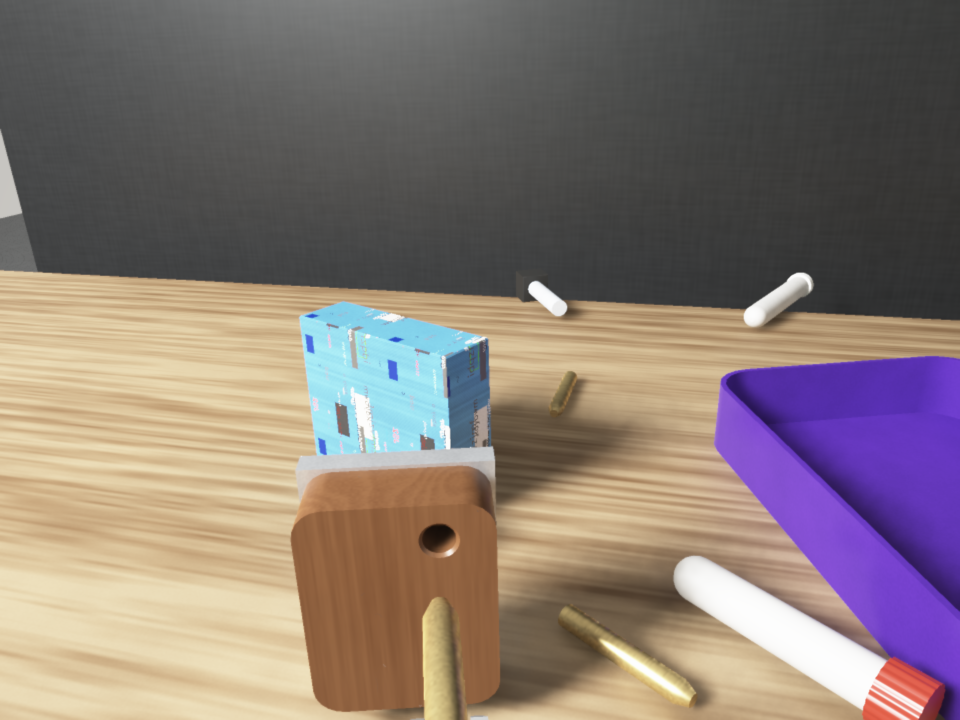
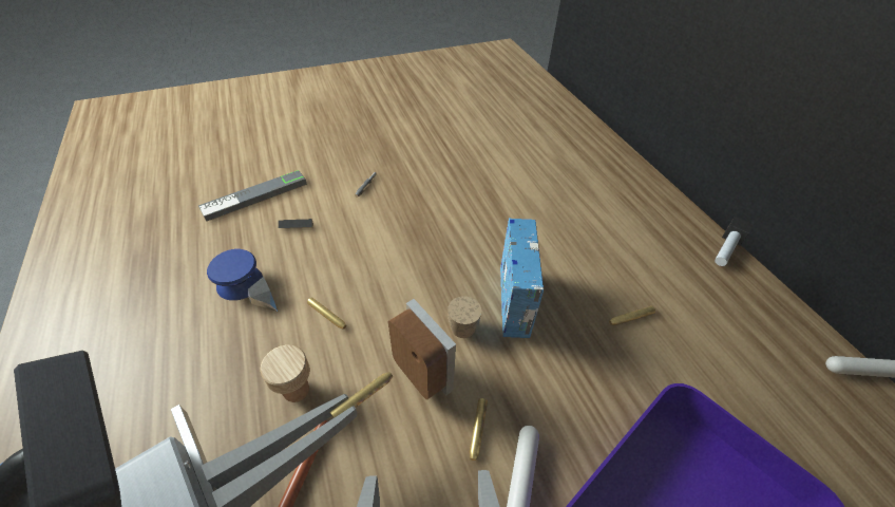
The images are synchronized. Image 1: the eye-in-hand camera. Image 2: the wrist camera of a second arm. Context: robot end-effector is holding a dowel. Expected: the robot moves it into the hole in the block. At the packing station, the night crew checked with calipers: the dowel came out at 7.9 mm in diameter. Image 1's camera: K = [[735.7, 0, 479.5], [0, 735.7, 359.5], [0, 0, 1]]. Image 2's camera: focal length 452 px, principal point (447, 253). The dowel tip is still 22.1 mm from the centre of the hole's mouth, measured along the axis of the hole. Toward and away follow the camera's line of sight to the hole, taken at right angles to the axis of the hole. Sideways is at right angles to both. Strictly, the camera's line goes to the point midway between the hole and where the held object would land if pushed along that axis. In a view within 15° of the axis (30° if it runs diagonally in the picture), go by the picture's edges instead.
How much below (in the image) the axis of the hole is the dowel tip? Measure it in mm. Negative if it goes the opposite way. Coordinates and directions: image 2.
0.5
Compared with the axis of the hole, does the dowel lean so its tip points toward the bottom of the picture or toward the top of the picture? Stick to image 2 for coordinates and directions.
Up
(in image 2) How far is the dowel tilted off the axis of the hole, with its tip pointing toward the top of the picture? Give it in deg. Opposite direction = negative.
2
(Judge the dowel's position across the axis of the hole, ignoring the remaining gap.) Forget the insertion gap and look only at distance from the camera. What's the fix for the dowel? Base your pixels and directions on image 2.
Move it toward the camera.
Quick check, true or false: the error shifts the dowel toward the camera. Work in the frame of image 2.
False
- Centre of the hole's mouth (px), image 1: (439, 540)
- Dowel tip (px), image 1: (439, 604)
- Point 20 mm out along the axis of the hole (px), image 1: (439, 594)
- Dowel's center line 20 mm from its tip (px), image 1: (443, 674)
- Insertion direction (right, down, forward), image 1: [-0.05, -0.38, 0.92]
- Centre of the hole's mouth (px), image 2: (415, 356)
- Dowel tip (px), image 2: (391, 374)
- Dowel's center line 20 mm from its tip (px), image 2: (368, 391)
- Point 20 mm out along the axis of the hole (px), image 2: (393, 372)
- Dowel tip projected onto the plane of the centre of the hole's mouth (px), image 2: (415, 357)
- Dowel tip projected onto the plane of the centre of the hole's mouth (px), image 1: (439, 544)
